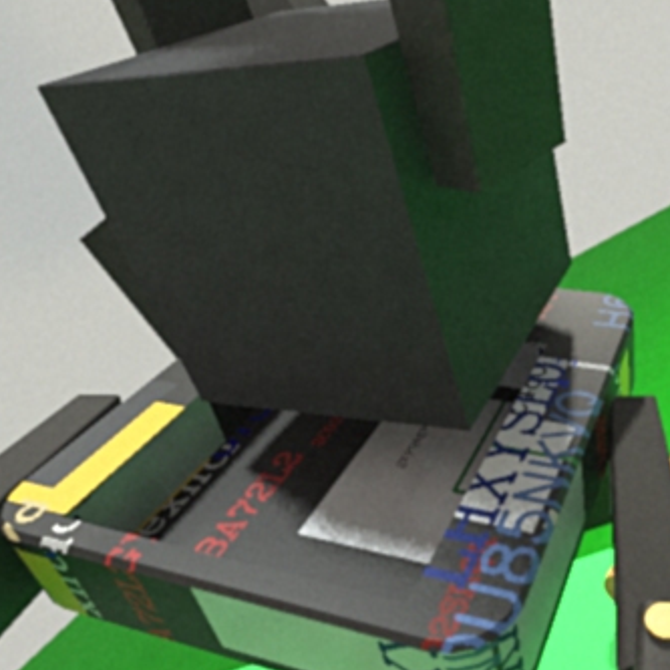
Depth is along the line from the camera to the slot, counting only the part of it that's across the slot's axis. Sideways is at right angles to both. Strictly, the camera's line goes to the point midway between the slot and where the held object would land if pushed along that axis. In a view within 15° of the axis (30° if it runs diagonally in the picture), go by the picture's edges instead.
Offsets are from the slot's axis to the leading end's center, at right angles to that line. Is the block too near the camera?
No
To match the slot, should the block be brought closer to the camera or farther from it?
Closer
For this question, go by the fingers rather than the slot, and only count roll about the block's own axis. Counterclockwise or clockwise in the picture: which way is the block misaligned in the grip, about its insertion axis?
counterclockwise
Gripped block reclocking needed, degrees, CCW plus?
-18°
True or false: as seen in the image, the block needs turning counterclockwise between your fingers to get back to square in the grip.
False
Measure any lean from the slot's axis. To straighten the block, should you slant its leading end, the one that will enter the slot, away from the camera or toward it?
away
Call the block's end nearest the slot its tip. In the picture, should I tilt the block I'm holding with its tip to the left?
Yes
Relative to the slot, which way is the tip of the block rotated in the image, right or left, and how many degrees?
Right, 4 degrees
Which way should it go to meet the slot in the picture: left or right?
Left
